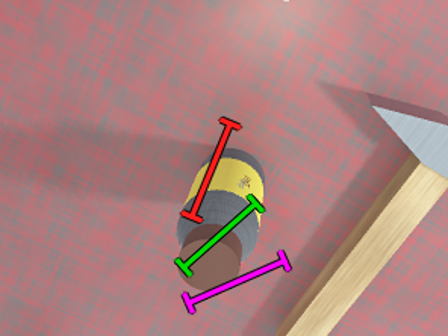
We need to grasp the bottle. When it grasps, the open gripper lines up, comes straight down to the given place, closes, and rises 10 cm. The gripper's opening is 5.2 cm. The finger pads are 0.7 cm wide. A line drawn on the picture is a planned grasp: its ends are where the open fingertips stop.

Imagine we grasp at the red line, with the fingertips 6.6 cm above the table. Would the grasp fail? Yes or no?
Yes
